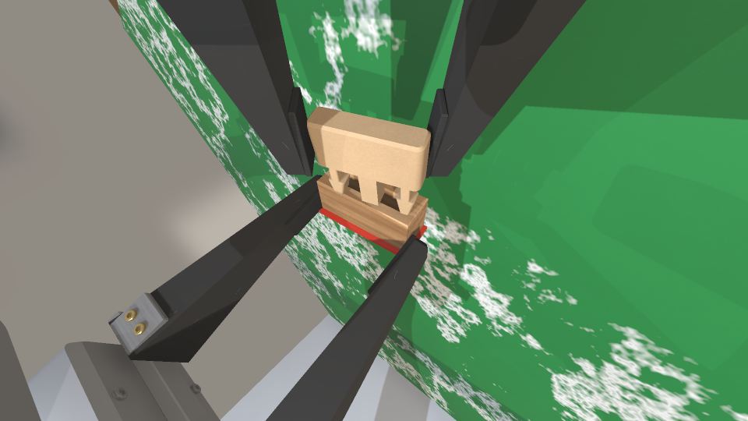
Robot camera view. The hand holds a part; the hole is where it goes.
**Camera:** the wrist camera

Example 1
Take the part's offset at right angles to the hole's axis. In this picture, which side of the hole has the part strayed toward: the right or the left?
It has strayed toward the right.

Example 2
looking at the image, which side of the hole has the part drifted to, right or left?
right
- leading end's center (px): [373, 197]

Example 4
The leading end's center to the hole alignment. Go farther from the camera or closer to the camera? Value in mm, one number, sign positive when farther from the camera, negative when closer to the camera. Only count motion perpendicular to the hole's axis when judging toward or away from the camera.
6

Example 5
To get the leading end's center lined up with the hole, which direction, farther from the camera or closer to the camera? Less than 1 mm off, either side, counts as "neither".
farther
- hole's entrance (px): [370, 189]
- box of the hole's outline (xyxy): [331, 168, 413, 213]
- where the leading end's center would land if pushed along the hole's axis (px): [373, 199]

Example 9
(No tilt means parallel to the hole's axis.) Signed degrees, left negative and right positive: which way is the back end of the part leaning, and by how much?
-3°

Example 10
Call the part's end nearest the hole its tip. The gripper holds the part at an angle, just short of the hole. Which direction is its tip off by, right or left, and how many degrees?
Right, 3 degrees

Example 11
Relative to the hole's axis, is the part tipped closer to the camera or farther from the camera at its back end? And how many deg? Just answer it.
7 degrees closer

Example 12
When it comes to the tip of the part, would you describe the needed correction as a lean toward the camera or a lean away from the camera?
Toward

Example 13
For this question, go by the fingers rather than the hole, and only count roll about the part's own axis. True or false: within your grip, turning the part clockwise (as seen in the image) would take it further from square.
True

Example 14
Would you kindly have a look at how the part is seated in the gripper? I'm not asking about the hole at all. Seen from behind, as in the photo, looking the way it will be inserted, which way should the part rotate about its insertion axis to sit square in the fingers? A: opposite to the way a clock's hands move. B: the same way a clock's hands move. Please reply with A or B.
A
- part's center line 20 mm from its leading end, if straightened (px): [372, 161]
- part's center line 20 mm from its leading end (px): [370, 166]
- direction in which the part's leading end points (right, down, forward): [0.08, 0.55, 0.83]

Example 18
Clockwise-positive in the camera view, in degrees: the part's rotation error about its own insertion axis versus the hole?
-11°

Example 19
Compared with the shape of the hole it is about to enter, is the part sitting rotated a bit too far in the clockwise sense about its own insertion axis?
No
